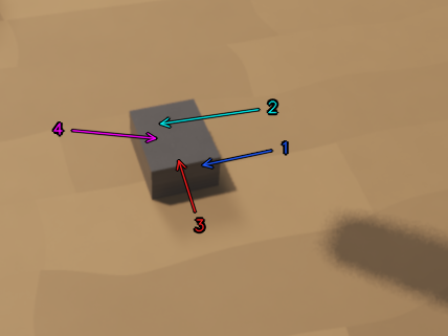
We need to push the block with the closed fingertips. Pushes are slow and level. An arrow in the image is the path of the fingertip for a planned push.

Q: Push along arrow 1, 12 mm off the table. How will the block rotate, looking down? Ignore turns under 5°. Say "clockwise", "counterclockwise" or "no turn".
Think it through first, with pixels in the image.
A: The push goes from [271, 150] to [203, 165].
In the image, it goes mostly left.
The center of mass is at [173, 147].
The push's line passes below the center of mass.
Pushing left, below the center of mass, turns it clockwise.
Answer: clockwise
